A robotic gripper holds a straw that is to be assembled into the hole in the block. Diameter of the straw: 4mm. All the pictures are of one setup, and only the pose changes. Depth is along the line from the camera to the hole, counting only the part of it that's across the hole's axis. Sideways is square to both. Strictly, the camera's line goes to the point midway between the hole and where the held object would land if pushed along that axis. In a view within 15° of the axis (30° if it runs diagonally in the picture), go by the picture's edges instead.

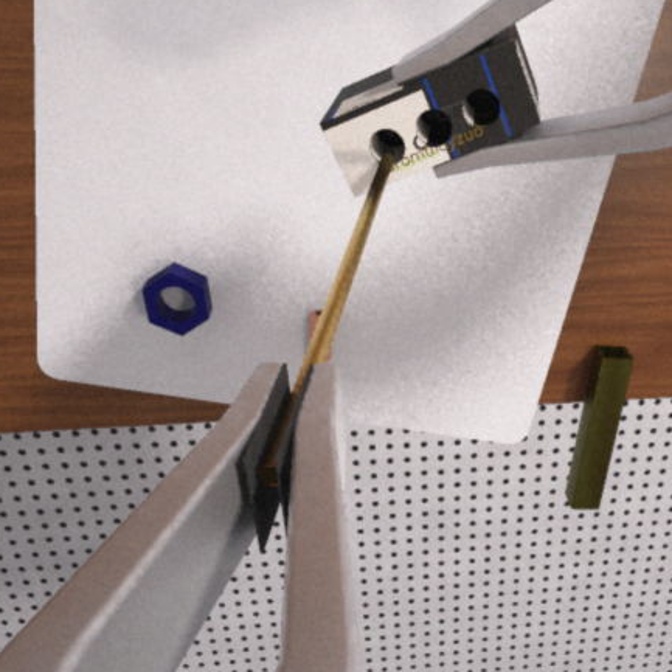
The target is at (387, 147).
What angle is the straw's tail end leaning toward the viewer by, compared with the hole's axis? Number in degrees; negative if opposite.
0
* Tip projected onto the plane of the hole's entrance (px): (387, 159)
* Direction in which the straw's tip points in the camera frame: [0.03, -0.59, 0.81]

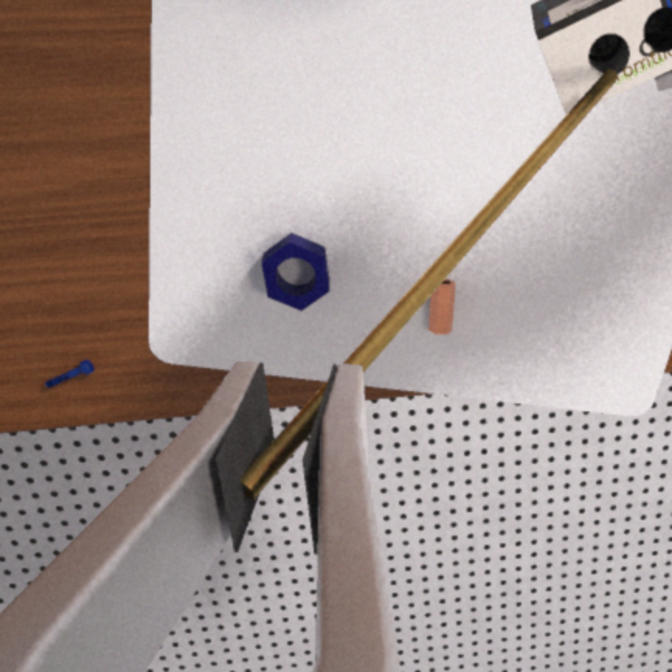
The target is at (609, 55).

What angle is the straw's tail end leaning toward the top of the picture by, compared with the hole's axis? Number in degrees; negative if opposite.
-12
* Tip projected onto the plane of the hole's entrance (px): (608, 72)
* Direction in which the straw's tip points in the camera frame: [0.46, -0.67, 0.58]

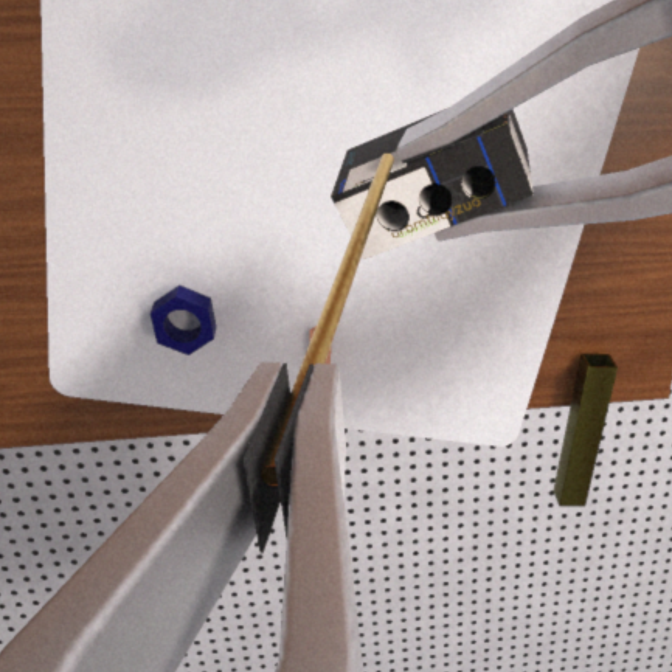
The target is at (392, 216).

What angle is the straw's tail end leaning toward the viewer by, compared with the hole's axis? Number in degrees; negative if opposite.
2
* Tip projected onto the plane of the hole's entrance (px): (390, 147)
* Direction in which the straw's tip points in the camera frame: [0.03, -0.59, 0.81]

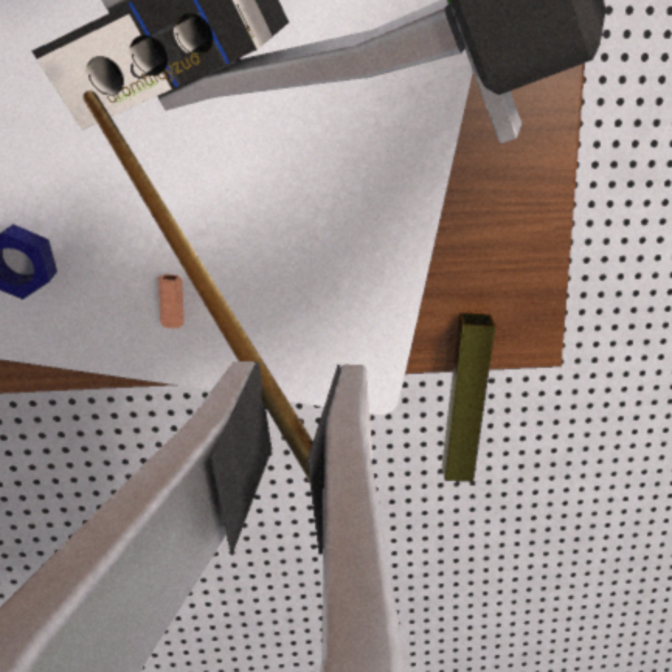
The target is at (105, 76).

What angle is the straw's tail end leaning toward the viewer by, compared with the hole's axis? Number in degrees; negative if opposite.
25
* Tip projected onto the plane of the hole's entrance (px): (125, 76)
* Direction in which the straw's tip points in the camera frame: [-0.50, -0.63, 0.59]

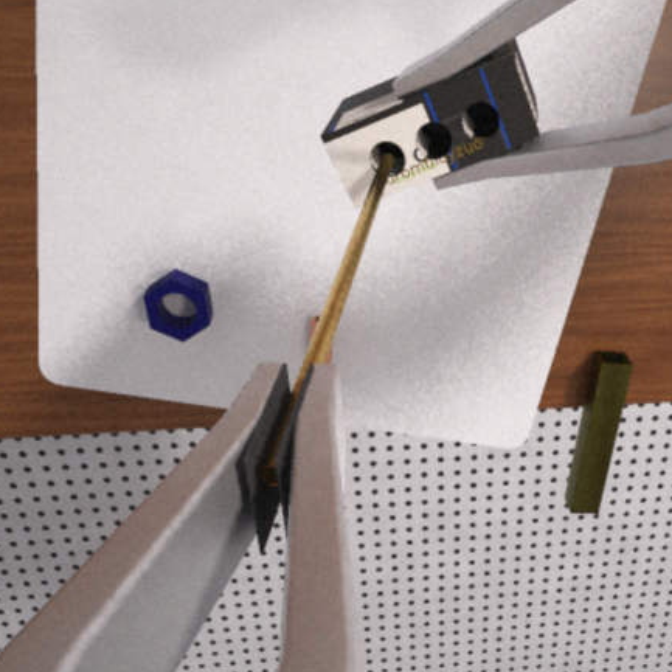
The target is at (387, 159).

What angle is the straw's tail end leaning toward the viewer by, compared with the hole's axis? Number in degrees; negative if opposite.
0
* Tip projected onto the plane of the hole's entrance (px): (387, 159)
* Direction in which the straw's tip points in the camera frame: [0.03, -0.59, 0.81]

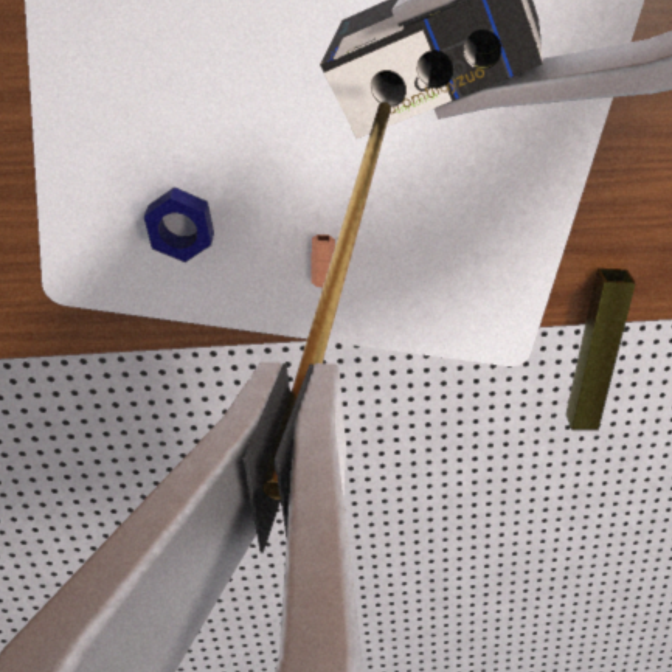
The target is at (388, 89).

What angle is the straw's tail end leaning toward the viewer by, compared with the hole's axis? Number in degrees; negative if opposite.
0
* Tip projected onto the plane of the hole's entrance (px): (388, 94)
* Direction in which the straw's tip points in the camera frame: [0.03, -0.67, 0.74]

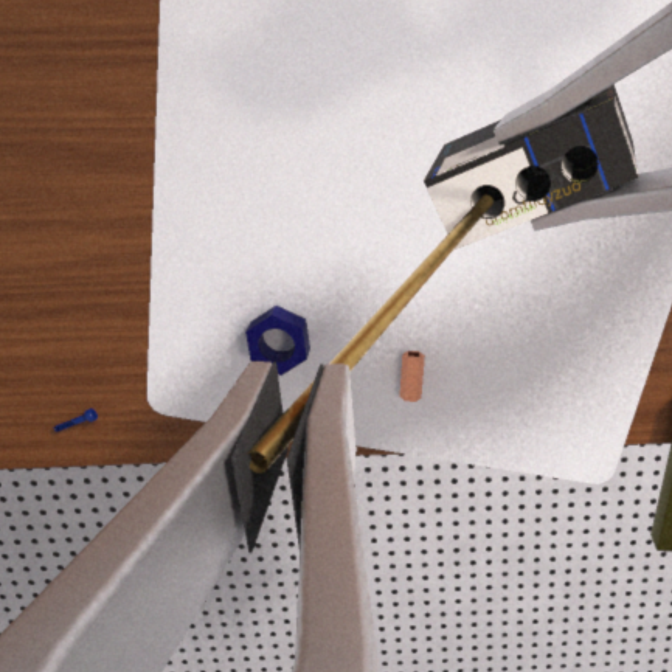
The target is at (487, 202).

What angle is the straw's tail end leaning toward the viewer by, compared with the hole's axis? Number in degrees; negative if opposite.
1
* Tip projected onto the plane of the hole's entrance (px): (487, 197)
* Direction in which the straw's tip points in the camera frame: [0.23, -0.50, 0.84]

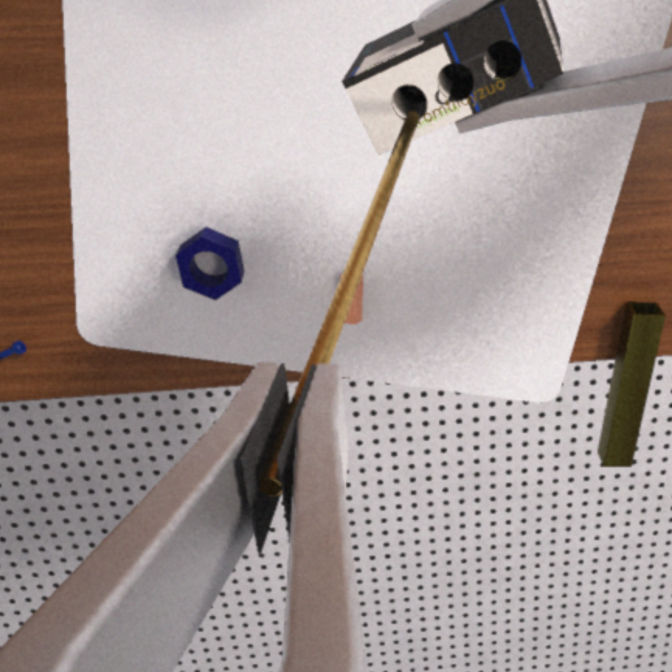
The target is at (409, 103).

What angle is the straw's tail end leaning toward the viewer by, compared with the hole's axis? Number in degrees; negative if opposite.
-3
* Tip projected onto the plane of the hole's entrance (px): (416, 108)
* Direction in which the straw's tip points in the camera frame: [0.08, -0.66, 0.75]
